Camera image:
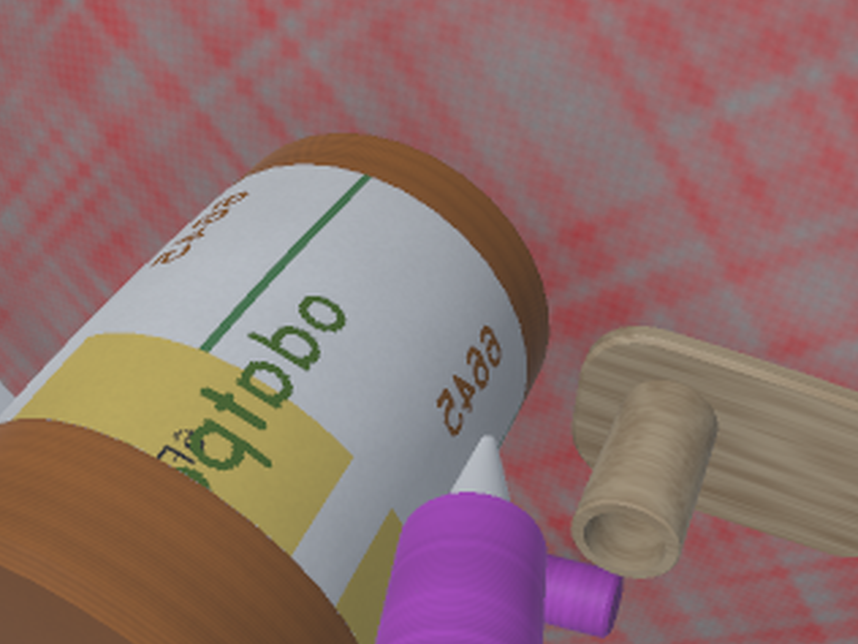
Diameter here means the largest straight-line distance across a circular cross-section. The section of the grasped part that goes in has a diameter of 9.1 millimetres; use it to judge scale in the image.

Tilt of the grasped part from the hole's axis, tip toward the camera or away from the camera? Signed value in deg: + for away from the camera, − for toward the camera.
+15
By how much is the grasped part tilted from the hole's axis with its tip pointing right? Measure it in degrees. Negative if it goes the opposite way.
-13
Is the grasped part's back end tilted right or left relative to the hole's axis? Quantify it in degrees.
right, 13 deg
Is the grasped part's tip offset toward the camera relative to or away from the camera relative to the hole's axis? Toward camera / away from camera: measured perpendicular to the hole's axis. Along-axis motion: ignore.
toward
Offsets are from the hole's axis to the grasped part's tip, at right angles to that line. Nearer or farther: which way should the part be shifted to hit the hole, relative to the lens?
Farther
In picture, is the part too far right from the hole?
No
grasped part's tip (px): [488, 442]
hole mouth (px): [624, 542]
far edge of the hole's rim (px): [611, 565]
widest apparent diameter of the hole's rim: 85 px
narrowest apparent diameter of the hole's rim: 54 px
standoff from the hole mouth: 17 mm
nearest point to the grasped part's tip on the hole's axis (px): [590, 635]
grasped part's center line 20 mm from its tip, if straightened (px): [415, 579]
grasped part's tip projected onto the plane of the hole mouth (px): [538, 350]
